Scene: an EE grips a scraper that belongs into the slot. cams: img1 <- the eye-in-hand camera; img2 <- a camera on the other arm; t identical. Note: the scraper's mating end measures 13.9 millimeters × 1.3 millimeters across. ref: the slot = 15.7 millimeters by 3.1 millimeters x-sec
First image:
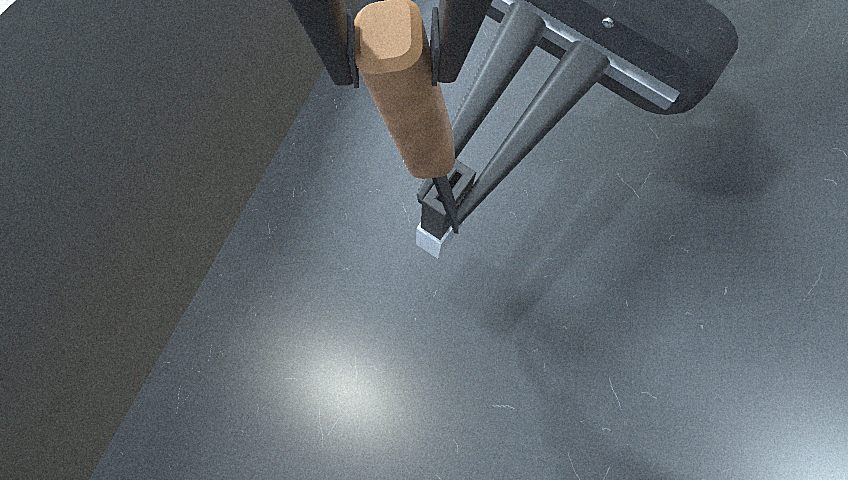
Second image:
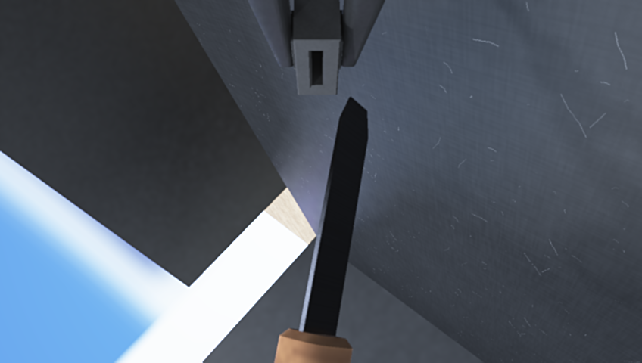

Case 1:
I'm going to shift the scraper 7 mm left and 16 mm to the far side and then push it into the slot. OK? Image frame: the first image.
No. Swing the scraper's back end 12° right, pivoting on its tip. Turn it 38° clockwise, as seen from its back end. Then make that move, and guide it straight in.

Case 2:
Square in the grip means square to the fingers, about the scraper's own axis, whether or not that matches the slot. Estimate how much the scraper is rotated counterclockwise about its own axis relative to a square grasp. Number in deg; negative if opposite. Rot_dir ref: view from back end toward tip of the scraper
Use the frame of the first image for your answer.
0
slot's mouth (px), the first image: (449, 186)
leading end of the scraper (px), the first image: (457, 223)
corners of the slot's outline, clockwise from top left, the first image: (456, 170), (462, 174), (442, 202), (436, 198)
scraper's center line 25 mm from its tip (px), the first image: (449, 201)
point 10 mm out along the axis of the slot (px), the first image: (451, 177)
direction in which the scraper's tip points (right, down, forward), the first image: [0.18, 0.30, 0.94]
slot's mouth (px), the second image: (317, 70)
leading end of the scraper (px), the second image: (358, 103)
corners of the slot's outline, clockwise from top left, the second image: (311, 52), (323, 52), (322, 87), (312, 87)
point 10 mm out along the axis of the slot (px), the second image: (317, 102)
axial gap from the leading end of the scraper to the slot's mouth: 3 mm
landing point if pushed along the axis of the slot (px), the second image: (358, 96)
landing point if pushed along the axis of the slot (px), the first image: (456, 225)

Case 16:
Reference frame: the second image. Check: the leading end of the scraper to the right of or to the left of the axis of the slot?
right

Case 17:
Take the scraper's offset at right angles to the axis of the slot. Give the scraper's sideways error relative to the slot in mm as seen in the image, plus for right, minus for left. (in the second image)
+12 mm

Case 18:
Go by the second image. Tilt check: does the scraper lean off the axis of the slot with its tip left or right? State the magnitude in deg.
11° right

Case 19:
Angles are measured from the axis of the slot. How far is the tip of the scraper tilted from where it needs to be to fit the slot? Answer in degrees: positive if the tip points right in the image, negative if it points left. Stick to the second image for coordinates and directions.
+11°
